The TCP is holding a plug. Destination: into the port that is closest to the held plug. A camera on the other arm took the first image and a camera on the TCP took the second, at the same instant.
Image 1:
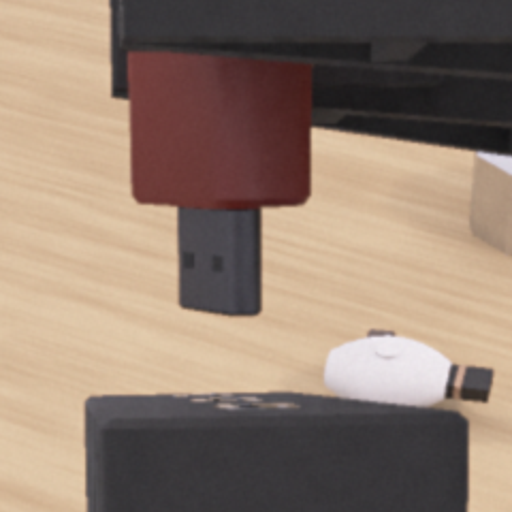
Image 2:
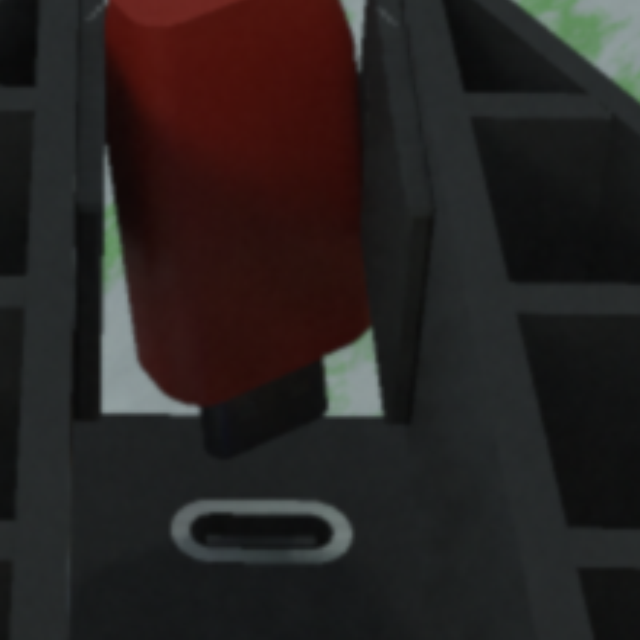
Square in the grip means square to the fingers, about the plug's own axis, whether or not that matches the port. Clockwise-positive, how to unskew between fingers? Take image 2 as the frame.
+27°
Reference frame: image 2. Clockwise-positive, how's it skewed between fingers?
-27°
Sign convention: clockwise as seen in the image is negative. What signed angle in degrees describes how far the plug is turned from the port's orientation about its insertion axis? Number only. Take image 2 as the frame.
27
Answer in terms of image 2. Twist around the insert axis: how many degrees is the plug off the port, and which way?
27°, counterclockwise
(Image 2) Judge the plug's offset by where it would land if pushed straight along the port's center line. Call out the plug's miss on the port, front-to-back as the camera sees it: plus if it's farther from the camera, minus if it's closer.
+2.4 mm
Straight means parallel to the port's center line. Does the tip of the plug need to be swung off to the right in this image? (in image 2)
No.
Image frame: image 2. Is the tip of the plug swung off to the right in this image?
Yes.
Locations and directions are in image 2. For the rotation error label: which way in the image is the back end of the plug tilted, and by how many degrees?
Left, 8°
